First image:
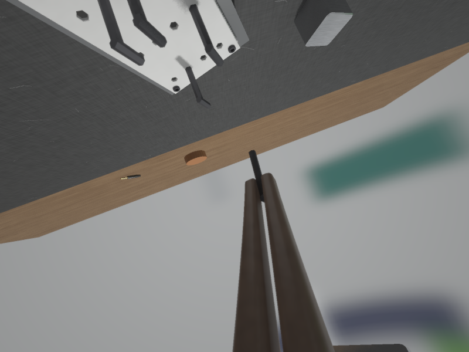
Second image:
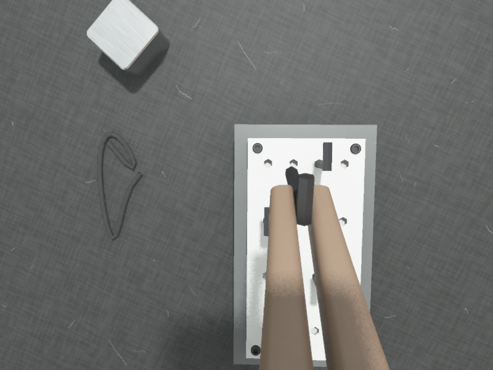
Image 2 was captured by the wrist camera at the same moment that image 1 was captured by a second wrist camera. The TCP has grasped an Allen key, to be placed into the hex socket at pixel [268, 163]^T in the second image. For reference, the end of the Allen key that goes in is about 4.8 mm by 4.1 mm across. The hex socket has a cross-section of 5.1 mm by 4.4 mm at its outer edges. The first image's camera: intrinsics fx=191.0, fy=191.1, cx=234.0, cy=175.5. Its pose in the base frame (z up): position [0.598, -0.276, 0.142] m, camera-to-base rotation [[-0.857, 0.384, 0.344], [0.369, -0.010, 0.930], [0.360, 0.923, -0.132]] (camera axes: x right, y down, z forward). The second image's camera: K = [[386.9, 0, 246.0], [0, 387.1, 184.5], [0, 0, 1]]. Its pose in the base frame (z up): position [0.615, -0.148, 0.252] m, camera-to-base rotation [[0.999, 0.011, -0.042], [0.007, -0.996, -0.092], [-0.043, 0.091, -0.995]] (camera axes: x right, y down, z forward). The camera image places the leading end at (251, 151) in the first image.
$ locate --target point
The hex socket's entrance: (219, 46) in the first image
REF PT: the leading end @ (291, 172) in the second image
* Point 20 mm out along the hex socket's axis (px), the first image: (229, 70)
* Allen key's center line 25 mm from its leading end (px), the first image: (261, 186)
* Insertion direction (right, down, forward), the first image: [-0.36, -0.92, 0.13]
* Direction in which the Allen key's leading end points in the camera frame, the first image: [-0.19, -0.90, 0.39]
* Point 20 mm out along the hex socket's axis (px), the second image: (268, 164)
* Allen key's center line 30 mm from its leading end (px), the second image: (302, 210)
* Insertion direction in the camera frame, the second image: [0.04, -0.09, 0.99]
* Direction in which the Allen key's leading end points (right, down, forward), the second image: [0.00, -0.39, 0.92]
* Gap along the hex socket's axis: 77.8 mm
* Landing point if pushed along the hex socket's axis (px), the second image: (281, 163)
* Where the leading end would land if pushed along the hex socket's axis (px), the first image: (211, 52)
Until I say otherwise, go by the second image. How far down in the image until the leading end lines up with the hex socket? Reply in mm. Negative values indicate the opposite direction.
-0.2
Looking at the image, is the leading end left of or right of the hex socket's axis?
Right
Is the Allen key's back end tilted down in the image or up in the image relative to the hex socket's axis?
Down
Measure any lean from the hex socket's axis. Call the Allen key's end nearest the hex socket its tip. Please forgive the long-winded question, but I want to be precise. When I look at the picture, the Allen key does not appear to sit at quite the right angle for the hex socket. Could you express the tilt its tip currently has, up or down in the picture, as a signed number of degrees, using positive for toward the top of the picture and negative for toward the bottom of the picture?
+18°
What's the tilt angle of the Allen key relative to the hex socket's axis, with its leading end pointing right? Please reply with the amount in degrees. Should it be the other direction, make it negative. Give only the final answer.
-2
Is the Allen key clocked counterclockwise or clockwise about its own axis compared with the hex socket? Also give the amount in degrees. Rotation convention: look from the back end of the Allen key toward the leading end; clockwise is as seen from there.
Hard to tell from this view: probably between 7° clockwise and 21° counterclockwise. A closer look or another angle would help.
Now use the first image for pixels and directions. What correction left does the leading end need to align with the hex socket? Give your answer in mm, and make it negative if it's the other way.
-7.0
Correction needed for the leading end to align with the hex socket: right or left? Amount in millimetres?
Right, 7.0 mm
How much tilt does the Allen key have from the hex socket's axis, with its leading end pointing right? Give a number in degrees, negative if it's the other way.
6
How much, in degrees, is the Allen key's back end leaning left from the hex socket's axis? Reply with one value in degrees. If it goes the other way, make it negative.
6
